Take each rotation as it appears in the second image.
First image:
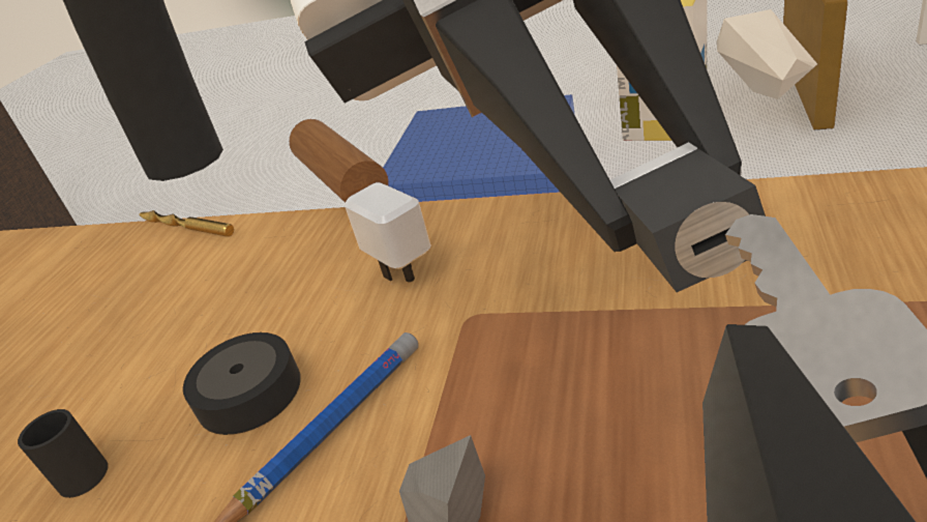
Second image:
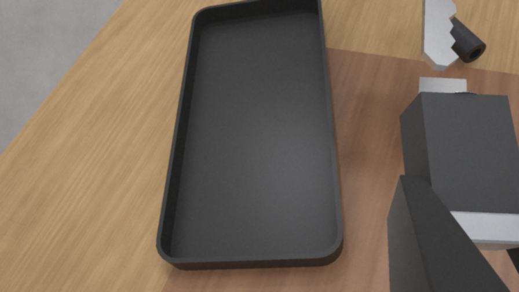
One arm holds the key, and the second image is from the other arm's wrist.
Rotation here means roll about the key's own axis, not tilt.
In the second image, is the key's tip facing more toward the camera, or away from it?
toward

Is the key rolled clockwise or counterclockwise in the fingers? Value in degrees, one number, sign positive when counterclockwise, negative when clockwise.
-27

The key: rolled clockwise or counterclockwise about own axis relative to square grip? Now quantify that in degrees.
27 degrees clockwise
